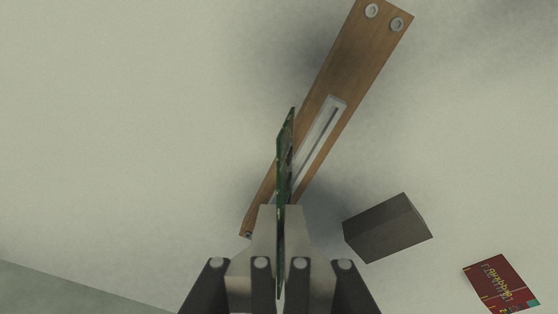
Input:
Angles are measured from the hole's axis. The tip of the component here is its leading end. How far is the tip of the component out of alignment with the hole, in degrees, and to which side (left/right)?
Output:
6 degrees, right

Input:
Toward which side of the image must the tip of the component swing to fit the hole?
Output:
Left

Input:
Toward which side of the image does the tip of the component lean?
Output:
Right

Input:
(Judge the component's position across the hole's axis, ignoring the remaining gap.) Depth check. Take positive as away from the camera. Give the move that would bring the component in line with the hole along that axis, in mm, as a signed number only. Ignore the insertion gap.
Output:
-2.4

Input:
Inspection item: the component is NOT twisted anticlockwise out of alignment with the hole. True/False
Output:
False
